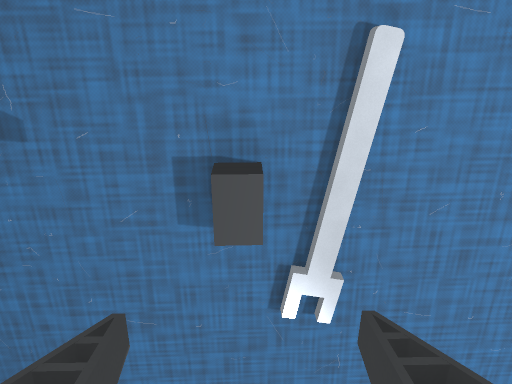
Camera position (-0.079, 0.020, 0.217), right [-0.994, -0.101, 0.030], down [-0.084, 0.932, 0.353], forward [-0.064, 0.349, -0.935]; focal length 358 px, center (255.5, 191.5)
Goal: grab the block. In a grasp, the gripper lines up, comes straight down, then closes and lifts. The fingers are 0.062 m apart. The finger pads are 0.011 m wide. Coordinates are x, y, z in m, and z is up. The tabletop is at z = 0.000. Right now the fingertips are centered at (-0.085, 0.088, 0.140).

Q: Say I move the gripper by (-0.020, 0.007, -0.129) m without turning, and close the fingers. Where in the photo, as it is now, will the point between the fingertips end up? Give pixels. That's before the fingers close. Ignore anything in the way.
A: (276, 190)

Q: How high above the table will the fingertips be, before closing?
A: 0.011 m

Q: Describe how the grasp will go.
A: A finger hits the block on the way in.

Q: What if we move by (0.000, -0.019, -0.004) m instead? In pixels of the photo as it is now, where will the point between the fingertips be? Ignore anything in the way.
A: (251, 260)

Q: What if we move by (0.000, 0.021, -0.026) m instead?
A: (239, 325)
